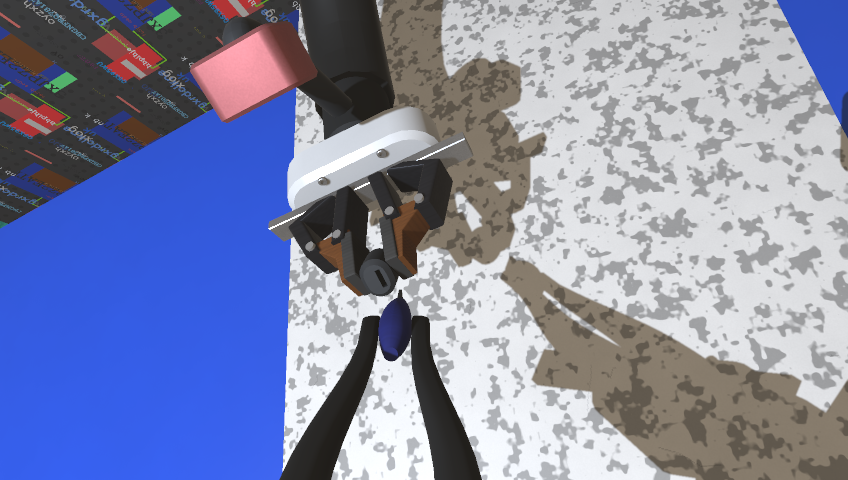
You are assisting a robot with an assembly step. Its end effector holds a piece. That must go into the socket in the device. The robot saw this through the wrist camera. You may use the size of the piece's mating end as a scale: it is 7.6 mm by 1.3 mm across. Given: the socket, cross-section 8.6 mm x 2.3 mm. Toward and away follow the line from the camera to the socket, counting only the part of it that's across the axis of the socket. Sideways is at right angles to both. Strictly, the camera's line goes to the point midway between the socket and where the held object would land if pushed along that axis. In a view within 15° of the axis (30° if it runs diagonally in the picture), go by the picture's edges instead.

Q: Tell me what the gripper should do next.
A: Tilt the piece's back end 4° left and 7° towards the camera, pivoting on its tip. Roll it 22° counterclockwise, as seen from its back end. Move the piece 11 mm left and 3 mm towards the camera. Then push it straight in.
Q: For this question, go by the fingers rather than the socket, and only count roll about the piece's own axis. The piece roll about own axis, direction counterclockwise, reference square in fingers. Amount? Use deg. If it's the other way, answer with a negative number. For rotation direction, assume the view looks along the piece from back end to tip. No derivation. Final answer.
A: 4
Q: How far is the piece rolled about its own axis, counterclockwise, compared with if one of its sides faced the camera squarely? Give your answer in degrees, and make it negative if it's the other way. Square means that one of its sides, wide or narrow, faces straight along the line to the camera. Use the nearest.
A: 14
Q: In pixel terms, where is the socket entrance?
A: [381, 278]
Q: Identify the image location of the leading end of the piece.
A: [401, 296]
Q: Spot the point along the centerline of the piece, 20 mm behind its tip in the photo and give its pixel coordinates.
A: [396, 324]
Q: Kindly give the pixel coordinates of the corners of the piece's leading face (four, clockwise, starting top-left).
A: [398, 289], [401, 289], [403, 303], [400, 303]
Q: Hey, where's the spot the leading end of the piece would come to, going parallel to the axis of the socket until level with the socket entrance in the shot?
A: [402, 292]
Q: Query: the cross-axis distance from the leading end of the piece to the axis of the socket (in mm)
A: 11
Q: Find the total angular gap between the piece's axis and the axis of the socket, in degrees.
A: 8
